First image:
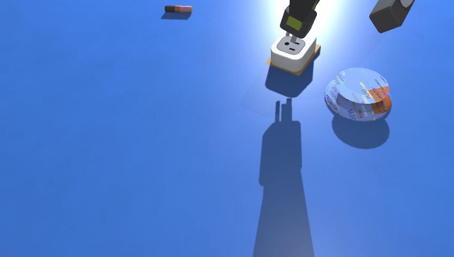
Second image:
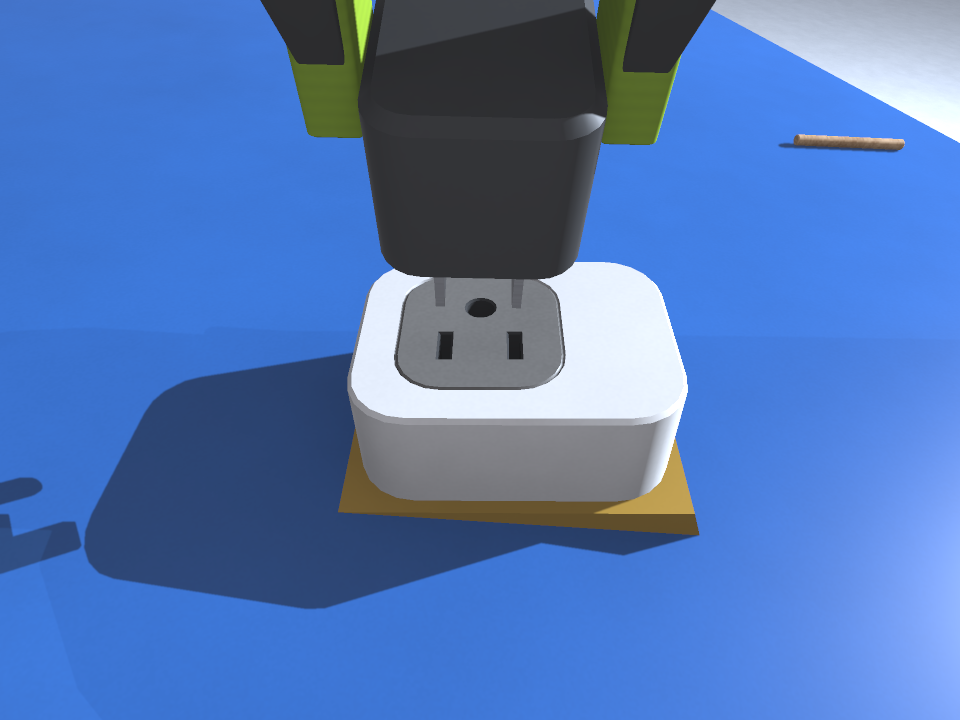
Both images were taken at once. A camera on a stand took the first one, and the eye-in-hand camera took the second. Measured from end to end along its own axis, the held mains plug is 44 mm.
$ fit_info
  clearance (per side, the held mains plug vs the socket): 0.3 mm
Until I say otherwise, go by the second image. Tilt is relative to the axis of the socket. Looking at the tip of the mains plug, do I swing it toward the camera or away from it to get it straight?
Toward

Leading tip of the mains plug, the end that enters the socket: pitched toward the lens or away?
Away

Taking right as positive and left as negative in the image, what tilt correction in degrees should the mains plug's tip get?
2°

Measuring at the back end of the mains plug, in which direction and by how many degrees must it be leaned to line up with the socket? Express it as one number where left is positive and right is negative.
+2°
